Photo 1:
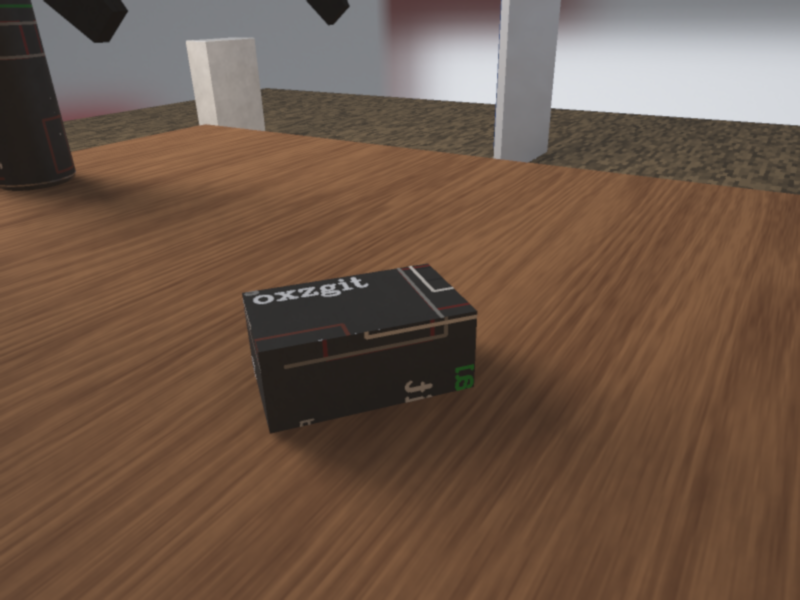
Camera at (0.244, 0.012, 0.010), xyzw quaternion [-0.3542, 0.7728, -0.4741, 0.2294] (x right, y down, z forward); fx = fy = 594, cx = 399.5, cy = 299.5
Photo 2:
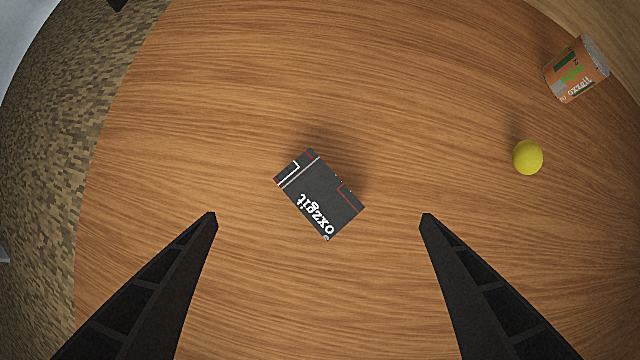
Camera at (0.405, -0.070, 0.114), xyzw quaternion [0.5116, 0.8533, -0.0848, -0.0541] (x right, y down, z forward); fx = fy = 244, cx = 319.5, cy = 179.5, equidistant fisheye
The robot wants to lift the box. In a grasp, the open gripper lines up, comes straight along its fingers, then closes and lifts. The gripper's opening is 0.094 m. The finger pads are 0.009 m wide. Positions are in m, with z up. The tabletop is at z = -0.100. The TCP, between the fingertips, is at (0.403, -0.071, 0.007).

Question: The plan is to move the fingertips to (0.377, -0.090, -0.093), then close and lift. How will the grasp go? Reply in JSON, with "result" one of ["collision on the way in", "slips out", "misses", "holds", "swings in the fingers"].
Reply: {"result": "holds"}

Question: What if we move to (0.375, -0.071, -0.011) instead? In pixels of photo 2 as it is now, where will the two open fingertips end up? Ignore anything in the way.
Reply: (255, 175) and (426, 176)

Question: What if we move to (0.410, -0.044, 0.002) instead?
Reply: (260, 262) and (452, 256)
